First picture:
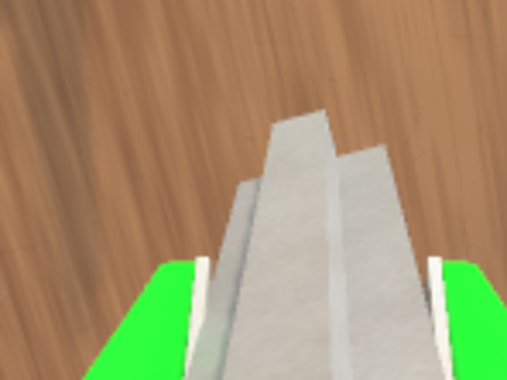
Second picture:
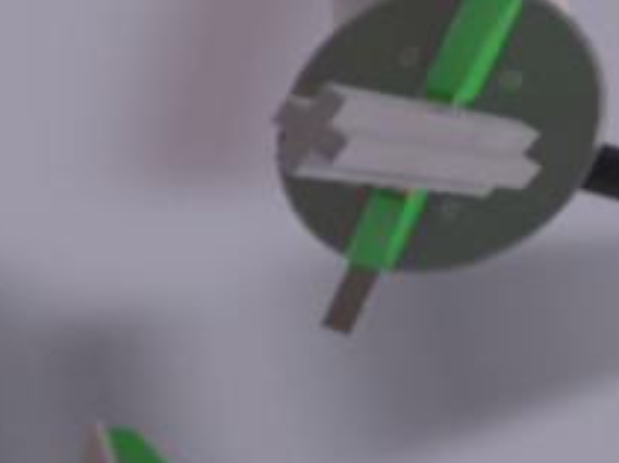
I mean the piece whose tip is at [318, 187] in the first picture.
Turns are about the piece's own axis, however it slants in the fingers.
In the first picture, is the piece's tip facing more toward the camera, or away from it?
Away
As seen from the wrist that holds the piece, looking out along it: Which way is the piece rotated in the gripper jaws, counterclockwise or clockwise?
Counterclockwise
